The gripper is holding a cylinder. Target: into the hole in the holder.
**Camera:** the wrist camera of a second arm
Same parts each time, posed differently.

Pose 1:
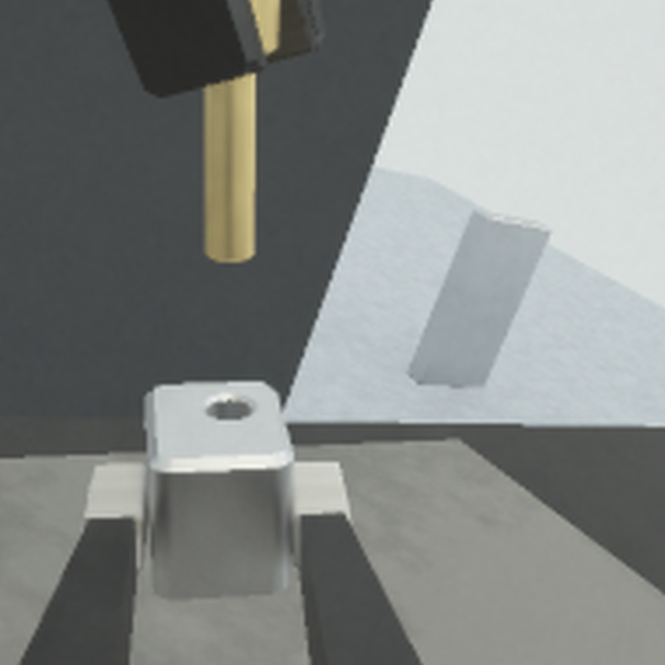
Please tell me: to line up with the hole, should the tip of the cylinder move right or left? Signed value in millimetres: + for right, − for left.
0.0

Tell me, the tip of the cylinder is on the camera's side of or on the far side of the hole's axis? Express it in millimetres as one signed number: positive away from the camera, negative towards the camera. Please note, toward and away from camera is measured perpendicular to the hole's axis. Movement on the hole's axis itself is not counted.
0.0

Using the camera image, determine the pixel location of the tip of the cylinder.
[229, 255]

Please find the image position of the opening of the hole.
[229, 406]

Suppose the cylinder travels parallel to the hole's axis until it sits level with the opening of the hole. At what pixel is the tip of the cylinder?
[229, 406]

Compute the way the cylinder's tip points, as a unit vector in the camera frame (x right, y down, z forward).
[-0.02, 0.89, 0.46]

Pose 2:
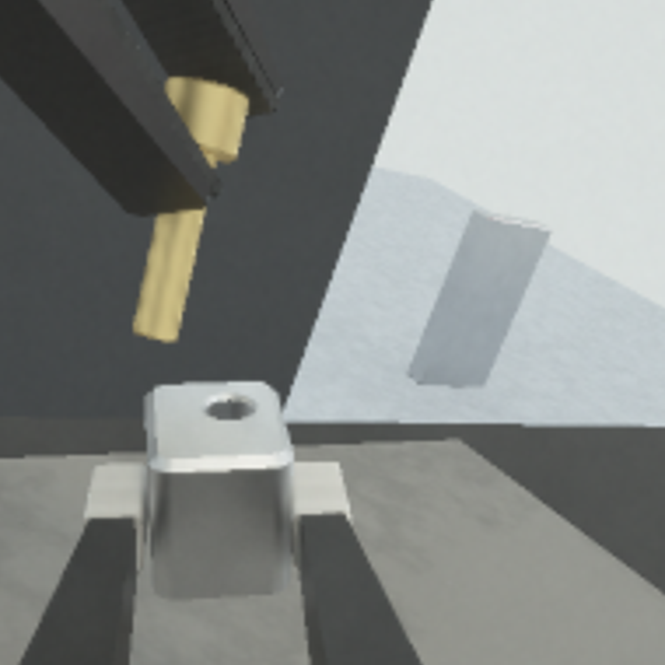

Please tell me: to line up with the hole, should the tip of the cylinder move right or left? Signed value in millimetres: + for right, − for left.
10.6

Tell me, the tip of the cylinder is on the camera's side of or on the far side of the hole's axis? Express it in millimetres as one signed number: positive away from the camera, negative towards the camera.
4.9

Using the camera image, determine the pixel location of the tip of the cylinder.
[154, 337]

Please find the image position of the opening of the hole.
[229, 406]

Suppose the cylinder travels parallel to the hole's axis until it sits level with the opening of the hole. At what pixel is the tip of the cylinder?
[155, 392]

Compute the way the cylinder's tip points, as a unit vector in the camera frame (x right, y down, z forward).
[-0.22, 0.97, 0.06]

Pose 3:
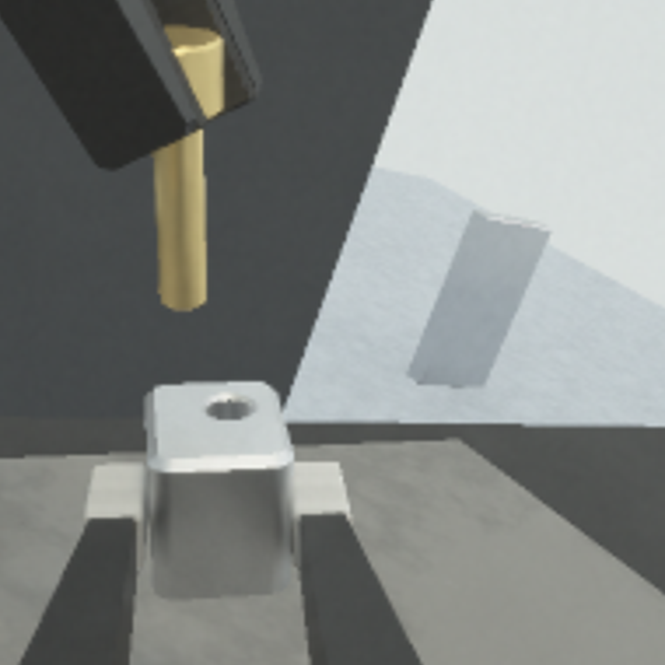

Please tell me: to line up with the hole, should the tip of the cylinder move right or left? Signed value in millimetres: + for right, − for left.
6.3

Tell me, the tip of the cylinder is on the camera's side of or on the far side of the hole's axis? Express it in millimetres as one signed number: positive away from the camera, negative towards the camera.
3.0

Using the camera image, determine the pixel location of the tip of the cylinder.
[183, 300]

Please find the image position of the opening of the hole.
[229, 406]

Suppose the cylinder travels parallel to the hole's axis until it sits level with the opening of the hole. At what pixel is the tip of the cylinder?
[185, 397]

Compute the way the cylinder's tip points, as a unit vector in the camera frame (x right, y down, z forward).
[-0.01, 0.86, 0.51]

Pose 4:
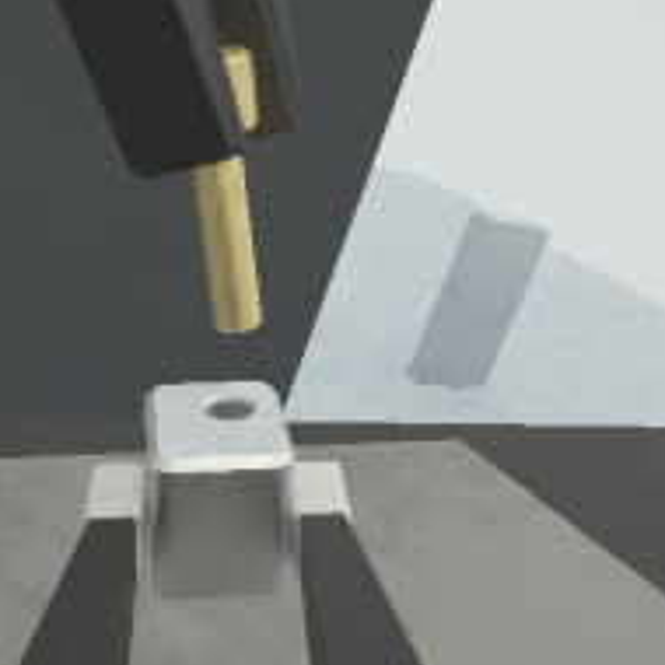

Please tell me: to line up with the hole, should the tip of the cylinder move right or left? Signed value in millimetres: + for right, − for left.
-1.2

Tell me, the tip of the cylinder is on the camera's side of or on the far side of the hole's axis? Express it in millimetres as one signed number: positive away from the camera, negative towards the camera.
-1.3

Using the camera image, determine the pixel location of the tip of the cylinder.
[238, 324]

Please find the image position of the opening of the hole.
[229, 406]

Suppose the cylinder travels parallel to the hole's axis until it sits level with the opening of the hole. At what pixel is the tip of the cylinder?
[237, 411]

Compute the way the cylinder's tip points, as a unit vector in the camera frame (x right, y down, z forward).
[0.11, 0.90, 0.43]

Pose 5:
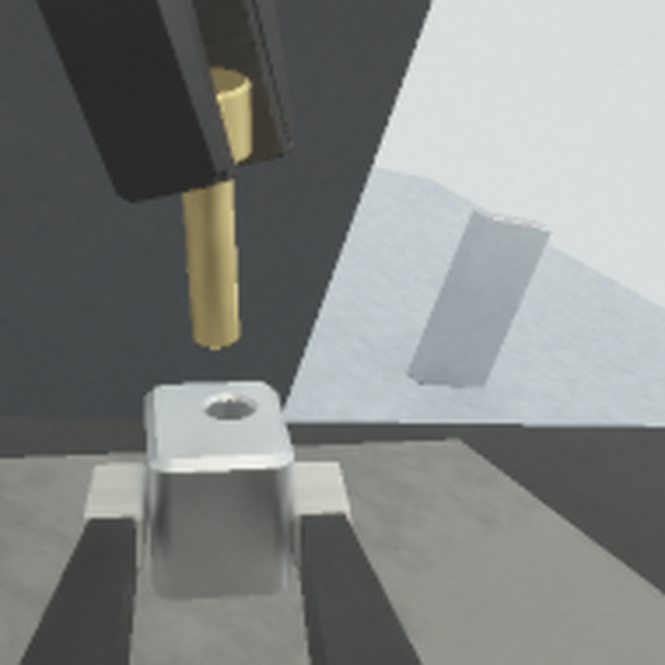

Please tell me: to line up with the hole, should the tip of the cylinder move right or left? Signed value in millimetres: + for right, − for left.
1.8

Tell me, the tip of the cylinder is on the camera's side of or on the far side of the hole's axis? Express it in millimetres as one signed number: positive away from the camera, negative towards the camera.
0.3

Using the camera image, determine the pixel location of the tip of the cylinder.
[216, 337]

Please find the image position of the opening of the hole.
[229, 406]

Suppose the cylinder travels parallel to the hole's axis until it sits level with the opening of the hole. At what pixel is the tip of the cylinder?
[216, 405]

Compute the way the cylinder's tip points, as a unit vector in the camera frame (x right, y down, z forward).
[0.02, 0.84, 0.54]

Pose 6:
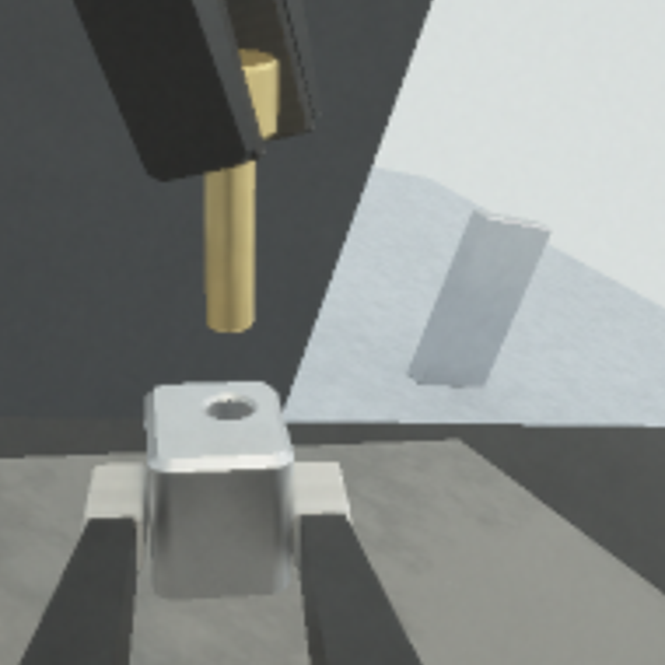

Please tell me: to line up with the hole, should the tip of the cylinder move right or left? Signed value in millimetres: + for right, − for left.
0.0

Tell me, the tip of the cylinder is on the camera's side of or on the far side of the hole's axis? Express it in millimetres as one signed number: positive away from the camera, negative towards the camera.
0.0

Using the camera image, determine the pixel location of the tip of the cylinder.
[229, 324]

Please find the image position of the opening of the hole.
[229, 406]

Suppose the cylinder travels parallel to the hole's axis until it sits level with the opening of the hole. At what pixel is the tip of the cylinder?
[229, 406]

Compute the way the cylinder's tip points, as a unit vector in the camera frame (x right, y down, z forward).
[-0.02, 0.89, 0.46]

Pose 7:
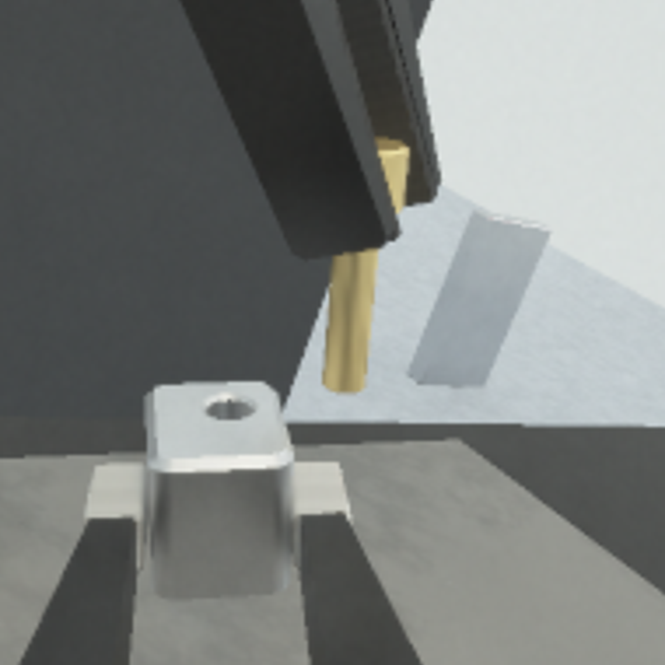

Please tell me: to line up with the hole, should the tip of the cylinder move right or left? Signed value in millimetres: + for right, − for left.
-16.5

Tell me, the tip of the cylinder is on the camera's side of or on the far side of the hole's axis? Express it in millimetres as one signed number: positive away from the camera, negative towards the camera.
6.6

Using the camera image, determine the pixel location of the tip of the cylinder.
[343, 386]

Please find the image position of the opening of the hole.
[229, 406]

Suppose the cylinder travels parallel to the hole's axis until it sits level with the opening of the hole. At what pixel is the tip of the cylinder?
[343, 388]

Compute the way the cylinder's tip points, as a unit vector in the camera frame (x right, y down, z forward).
[-0.06, 0.92, 0.38]

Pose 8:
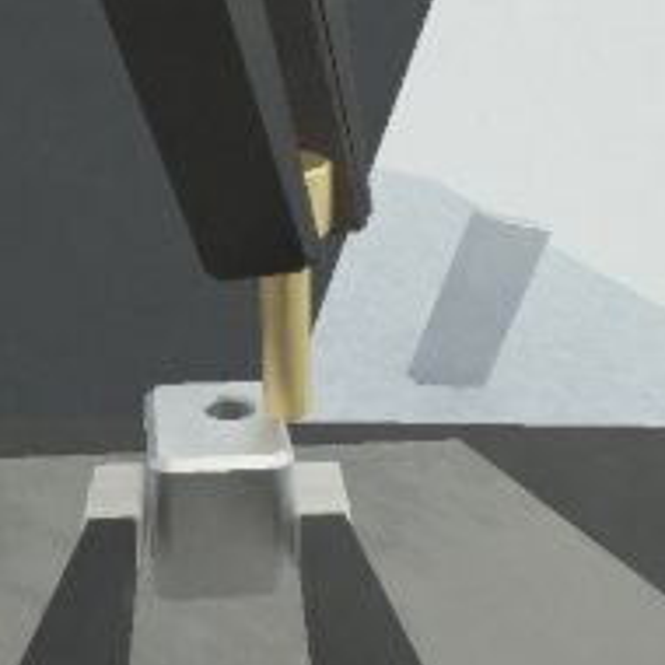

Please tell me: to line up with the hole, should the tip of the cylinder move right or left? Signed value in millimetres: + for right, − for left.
-8.2

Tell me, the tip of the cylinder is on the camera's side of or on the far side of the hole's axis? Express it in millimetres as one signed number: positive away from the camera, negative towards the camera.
-2.5

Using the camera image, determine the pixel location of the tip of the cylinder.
[286, 411]

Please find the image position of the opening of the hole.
[229, 406]

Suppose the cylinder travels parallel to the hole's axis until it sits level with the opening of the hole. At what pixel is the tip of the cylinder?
[286, 415]

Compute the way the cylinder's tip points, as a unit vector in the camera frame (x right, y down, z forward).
[0.02, 0.89, 0.45]
